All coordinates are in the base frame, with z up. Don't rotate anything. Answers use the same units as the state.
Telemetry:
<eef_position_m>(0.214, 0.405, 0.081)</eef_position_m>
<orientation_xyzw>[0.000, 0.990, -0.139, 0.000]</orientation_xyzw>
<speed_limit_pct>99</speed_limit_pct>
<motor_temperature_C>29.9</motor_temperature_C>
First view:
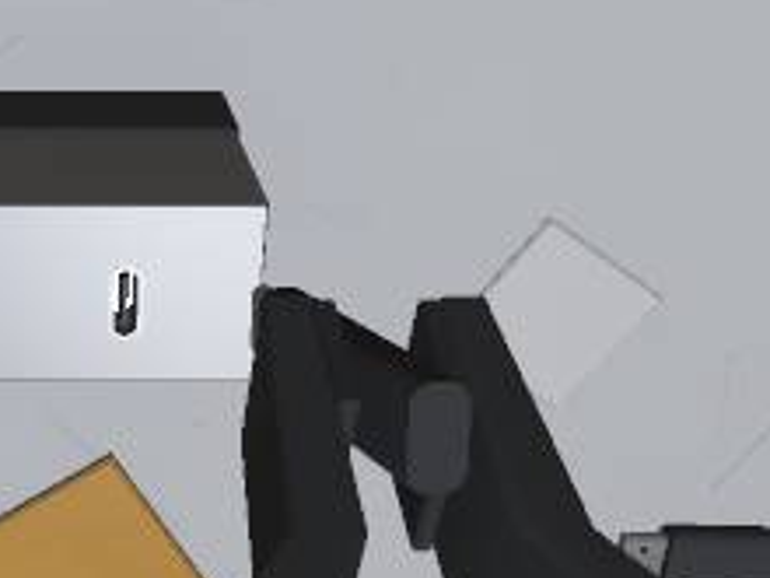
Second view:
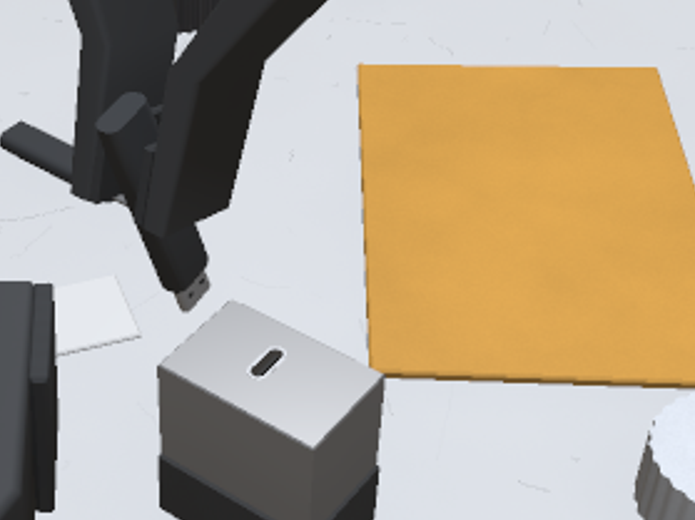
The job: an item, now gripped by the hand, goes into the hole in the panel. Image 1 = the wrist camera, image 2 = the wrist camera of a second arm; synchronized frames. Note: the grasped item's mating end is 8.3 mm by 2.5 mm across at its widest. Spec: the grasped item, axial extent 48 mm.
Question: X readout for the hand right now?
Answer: 0.214 m
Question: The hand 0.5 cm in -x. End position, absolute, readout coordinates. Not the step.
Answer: (0.209, 0.405, 0.081)
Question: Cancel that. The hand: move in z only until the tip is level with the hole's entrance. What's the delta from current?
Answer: (0.000, 0.000, -0.012)
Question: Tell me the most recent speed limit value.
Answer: 99%
